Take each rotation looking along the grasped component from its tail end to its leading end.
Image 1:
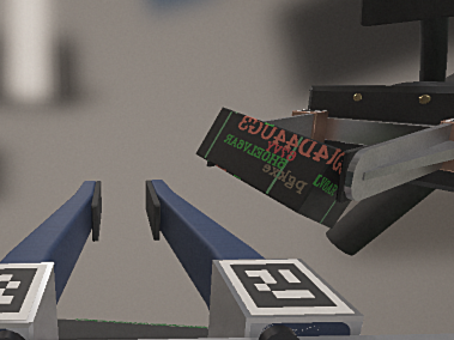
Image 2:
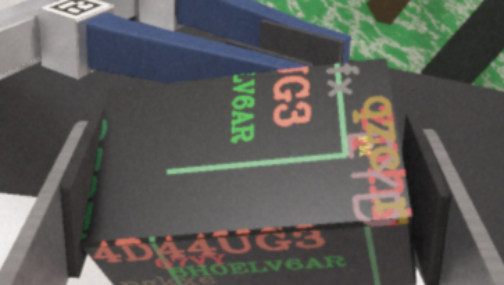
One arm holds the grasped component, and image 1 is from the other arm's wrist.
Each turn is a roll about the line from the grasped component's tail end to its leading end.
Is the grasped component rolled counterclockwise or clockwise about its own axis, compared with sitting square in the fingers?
counterclockwise
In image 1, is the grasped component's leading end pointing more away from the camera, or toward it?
toward
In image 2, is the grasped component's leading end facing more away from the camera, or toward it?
away
